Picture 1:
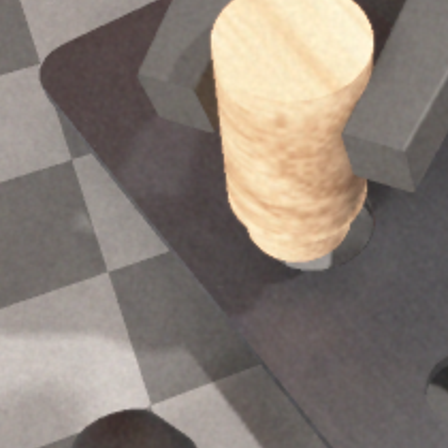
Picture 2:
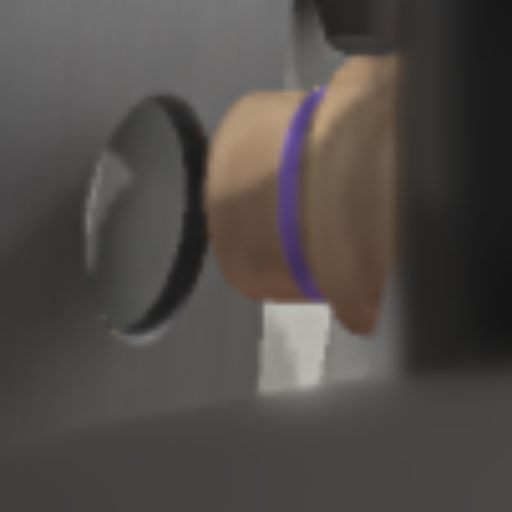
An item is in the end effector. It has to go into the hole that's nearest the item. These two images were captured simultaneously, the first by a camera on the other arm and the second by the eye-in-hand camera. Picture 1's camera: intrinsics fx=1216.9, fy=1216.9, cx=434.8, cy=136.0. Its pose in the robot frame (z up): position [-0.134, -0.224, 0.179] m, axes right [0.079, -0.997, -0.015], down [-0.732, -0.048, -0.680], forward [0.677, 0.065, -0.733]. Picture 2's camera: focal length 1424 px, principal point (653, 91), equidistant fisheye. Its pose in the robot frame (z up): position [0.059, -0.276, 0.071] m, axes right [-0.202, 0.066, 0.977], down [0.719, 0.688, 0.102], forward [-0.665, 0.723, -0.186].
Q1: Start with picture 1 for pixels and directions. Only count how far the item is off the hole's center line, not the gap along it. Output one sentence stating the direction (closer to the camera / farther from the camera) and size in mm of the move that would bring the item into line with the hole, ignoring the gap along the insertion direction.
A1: Move it 4.4 mm farther from the camera.
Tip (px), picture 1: (298, 219)
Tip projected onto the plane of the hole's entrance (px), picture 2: (183, 186)
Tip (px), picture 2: (254, 196)
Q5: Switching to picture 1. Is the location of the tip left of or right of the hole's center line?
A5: Left
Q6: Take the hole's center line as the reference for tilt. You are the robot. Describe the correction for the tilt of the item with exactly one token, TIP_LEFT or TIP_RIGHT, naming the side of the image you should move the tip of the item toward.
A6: TIP_RIGHT
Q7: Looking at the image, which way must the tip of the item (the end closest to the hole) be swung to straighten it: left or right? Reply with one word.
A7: right
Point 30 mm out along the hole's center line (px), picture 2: (494, 270)
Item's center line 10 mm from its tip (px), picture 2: (362, 197)
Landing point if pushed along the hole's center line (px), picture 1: (302, 244)
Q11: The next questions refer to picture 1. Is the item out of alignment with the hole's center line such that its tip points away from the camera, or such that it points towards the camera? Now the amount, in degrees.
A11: 6.0° away
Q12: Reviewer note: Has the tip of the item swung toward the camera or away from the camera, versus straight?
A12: The tip has swung 6.0° away from the camera.
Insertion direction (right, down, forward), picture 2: [-0.98, -0.10, 0.19]
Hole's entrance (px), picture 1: (316, 223)
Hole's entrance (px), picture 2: (154, 218)
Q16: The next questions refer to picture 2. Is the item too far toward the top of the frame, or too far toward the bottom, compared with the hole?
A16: Too far toward the top
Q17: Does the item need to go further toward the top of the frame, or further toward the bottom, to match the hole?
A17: Further toward the bottom
